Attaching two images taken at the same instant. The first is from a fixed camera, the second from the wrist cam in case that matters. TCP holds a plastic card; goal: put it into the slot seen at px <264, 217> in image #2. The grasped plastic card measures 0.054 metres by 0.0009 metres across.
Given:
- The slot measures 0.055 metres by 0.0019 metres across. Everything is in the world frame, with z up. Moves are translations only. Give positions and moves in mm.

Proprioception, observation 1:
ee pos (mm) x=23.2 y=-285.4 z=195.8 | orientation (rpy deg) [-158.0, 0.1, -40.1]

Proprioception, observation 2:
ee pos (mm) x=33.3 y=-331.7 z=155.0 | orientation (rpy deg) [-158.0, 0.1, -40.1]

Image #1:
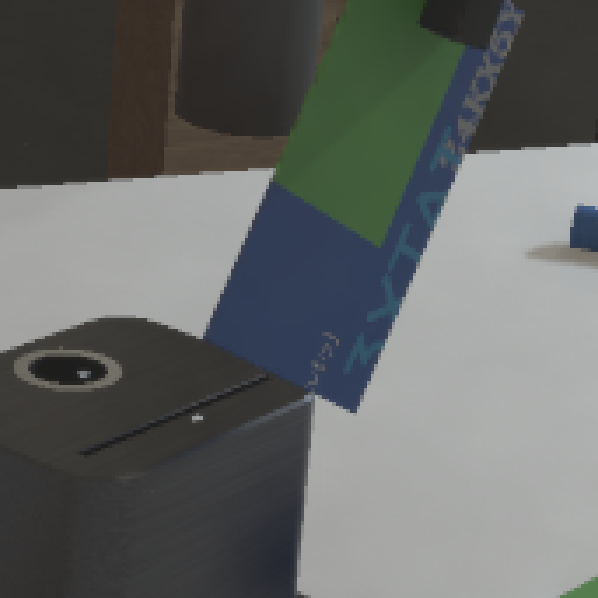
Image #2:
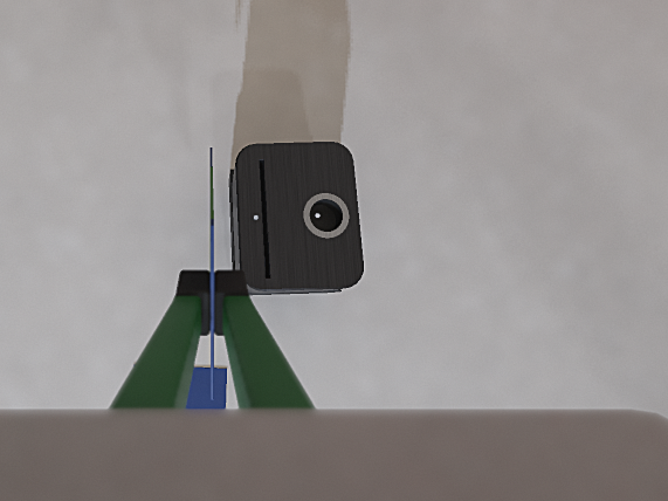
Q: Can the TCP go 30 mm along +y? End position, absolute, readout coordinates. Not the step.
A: x=33.3 y=-301.7 z=155.0

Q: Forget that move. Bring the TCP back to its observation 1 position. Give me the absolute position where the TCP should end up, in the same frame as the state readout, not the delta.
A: x=23.2 y=-285.4 z=195.8
